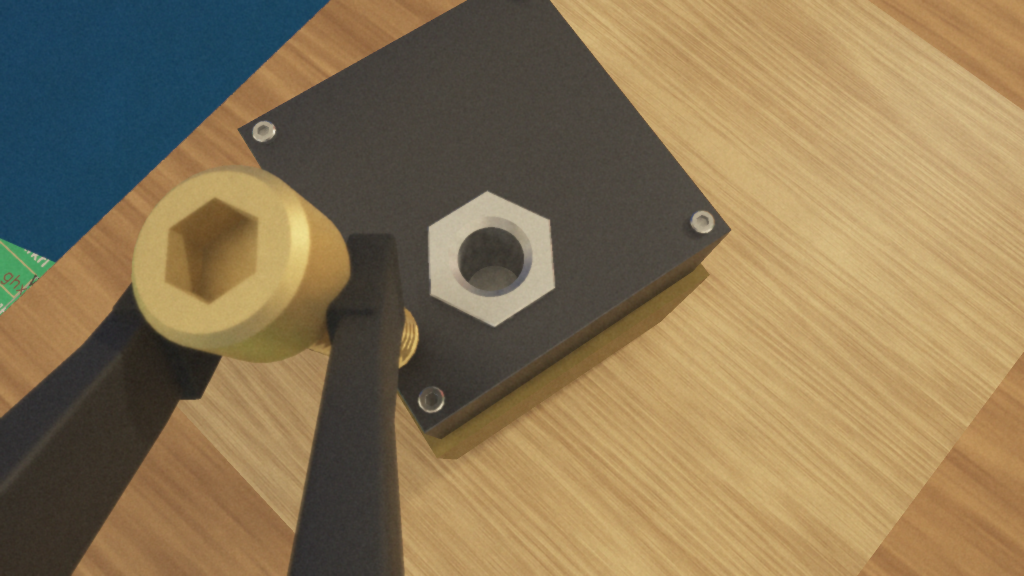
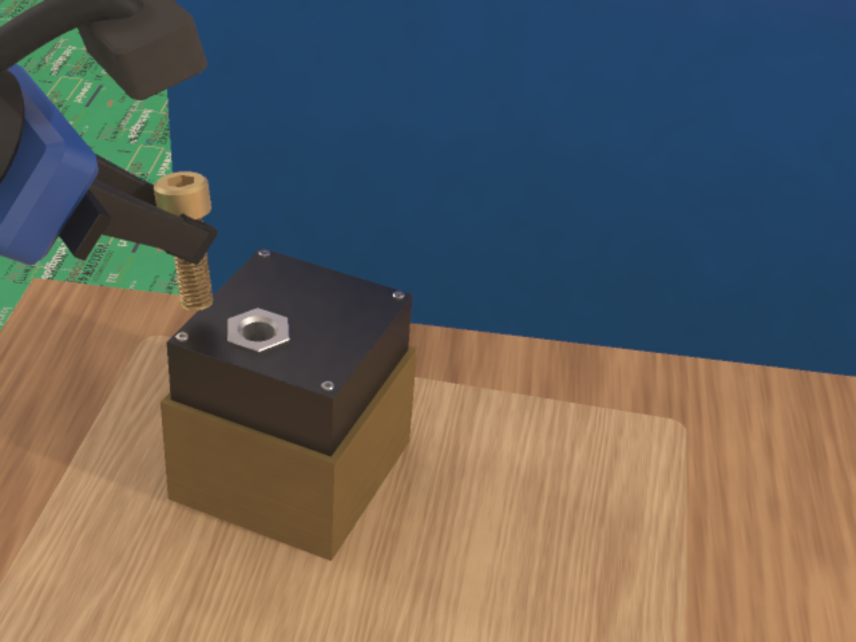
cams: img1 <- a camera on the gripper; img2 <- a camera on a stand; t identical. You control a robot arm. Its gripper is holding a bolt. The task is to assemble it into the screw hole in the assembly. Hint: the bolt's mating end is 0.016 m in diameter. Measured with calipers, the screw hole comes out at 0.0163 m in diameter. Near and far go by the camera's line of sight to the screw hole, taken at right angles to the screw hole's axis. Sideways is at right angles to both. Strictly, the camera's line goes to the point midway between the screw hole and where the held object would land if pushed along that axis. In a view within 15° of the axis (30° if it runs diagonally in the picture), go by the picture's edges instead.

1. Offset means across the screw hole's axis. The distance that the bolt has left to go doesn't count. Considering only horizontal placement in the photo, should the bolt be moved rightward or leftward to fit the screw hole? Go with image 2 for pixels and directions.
It should be moved rightward.
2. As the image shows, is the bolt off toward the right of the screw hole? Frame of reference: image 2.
No
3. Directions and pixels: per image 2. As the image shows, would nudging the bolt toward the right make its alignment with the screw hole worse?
No
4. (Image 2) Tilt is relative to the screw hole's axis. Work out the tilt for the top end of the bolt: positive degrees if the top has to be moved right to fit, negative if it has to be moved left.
+4°
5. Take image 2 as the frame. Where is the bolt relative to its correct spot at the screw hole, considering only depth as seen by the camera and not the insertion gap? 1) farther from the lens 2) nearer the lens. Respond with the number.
1
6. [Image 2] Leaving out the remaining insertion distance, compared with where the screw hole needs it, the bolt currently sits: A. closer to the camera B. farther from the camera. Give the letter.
B
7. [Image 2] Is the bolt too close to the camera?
No.
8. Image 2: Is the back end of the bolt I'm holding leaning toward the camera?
No.
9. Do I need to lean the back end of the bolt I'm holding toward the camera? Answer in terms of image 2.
Yes.
